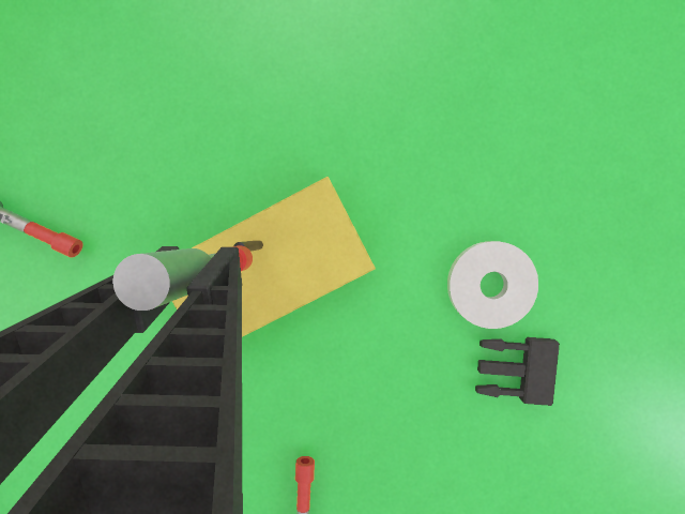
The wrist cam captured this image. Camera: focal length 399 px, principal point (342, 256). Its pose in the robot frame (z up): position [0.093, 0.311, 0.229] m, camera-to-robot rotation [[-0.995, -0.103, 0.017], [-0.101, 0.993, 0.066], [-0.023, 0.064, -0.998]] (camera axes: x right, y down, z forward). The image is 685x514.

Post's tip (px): (238, 247)
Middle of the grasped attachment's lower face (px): (240, 258)
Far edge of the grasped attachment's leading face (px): (228, 260)
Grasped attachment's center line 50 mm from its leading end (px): (195, 269)
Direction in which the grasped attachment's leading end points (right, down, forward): [0.02, -0.06, 1.00]
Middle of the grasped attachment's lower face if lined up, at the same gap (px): (238, 247)
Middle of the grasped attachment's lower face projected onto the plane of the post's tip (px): (240, 258)
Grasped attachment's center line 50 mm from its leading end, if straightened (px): (195, 269)
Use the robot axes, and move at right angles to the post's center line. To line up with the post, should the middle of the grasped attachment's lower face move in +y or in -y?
-y
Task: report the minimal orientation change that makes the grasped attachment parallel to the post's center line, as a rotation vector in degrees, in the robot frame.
[0, 0, 0]
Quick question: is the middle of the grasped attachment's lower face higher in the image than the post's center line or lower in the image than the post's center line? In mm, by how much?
Lower, 4.6 mm
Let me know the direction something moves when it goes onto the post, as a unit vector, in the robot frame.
[0.00, 0.00, -1.00]
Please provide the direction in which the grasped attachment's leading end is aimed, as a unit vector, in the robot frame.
[0.00, 0.00, -1.00]
